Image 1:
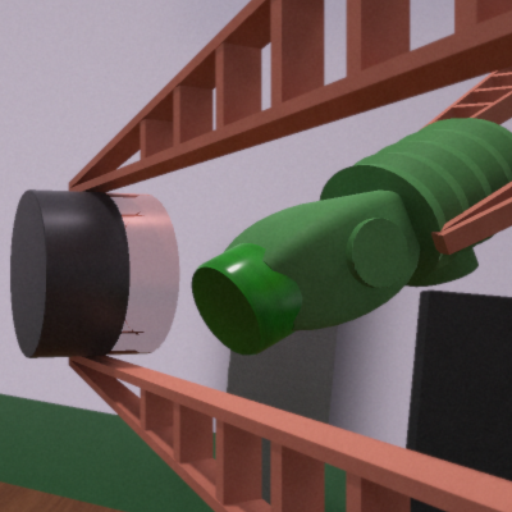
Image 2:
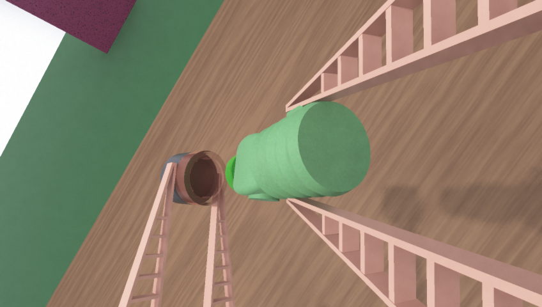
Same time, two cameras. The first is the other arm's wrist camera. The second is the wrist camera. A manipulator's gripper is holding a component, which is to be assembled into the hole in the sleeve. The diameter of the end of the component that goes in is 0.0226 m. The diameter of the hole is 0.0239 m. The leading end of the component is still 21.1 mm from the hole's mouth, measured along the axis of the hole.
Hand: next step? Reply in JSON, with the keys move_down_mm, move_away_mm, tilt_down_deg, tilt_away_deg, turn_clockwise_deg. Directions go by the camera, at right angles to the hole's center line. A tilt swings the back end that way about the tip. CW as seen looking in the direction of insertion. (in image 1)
{"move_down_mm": -8.0, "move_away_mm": -3.8, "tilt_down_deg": 25, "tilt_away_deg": 0, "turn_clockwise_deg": 0}
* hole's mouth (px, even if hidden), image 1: [140, 273]
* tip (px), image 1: [223, 311]
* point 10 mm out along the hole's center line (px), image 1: [185, 273]
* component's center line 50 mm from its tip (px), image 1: [388, 218]
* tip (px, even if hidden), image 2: [243, 173]
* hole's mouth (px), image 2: [207, 177]
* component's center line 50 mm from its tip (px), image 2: [289, 159]
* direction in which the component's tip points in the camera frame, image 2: [-0.45, 0.19, 0.87]
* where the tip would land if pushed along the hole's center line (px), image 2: [218, 174]
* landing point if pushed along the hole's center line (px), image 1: [133, 312]
